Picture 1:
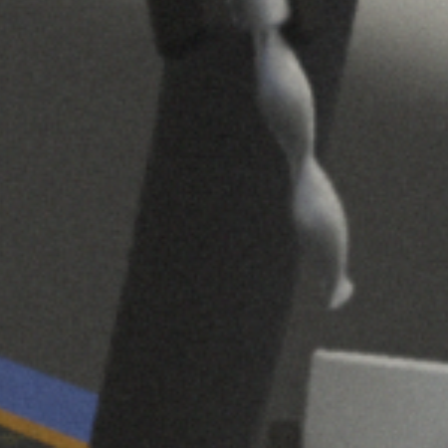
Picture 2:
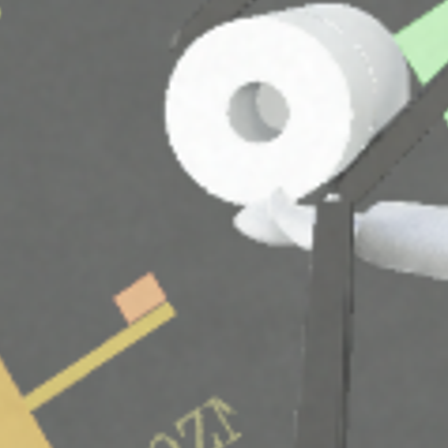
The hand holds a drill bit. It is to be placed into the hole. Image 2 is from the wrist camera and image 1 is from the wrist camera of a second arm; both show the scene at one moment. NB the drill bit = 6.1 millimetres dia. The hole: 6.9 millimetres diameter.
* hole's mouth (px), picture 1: (403, 361)
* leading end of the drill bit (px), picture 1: (338, 296)
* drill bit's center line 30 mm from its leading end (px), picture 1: (272, 56)
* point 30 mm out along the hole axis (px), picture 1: (432, 98)
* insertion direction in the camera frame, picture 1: [-0.11, 0.99, 0.03]
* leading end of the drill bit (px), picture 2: (259, 212)
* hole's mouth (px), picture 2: (256, 113)
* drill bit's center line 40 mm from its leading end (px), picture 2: (414, 238)
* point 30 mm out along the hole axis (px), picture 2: (186, 142)
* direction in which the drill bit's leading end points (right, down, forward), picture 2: [-0.42, -0.02, 0.91]
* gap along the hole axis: 7 mm
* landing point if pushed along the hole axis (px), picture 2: (273, 204)
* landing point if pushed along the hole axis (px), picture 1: (332, 352)

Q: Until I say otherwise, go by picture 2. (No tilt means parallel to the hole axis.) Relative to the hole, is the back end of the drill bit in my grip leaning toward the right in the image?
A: Yes

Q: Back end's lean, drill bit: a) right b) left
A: a

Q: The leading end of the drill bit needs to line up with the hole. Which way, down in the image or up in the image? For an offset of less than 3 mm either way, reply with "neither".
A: up

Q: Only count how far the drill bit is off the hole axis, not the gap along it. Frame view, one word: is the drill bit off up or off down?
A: down

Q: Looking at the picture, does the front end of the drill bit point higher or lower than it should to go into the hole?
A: lower

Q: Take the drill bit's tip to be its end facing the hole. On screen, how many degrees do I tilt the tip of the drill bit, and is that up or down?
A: 4.0°, up

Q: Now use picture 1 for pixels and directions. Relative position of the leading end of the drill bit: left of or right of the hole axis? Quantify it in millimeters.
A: left, 8 mm

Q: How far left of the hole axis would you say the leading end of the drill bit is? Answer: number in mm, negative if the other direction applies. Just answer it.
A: 8
